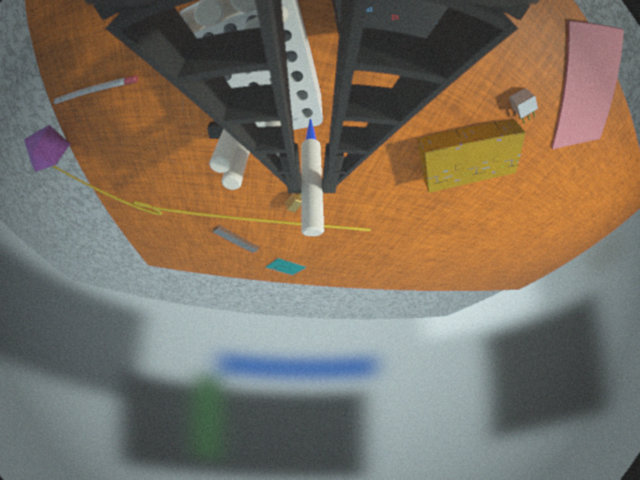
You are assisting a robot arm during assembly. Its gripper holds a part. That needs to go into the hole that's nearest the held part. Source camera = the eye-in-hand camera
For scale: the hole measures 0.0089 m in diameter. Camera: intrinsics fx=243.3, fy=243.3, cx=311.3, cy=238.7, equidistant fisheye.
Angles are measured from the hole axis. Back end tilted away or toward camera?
away
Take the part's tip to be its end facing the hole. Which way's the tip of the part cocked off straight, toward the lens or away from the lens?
Toward
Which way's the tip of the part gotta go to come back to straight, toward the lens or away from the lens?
Away
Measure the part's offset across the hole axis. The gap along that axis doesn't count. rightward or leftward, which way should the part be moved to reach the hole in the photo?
leftward
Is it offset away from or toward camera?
Away
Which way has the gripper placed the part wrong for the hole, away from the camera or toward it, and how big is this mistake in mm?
Away from the camera, 2.1 mm.
